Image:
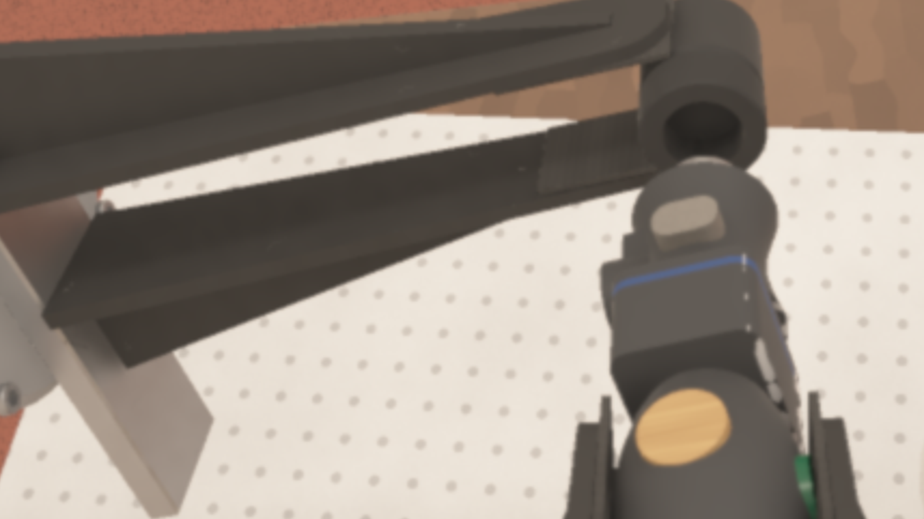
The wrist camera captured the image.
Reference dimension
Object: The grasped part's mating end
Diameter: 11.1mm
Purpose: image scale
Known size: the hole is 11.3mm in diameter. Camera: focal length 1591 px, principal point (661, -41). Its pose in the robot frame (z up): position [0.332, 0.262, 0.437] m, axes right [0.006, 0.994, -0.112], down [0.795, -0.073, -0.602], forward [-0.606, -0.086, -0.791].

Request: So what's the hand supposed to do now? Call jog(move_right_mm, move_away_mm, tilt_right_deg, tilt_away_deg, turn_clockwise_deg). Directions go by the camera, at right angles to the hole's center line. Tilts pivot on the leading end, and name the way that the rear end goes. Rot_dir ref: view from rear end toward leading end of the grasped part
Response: jog(0.0, 0.0, 0, 0, 0)
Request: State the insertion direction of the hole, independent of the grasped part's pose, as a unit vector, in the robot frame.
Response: [-0.93, -0.03, -0.37]
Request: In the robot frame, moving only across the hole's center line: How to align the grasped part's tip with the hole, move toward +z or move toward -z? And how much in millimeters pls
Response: 0.0 mm
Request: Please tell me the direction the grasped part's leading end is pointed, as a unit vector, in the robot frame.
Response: [-0.93, -0.03, -0.37]
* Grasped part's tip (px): (704, 188)
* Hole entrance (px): (702, 135)
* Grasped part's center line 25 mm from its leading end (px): (707, 324)
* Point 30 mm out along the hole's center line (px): (706, 285)
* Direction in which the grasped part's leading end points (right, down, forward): [0.01, -0.51, 0.86]
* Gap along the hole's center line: 11.6 mm
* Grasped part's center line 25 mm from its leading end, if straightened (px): (707, 324)
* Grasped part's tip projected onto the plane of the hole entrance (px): (702, 135)
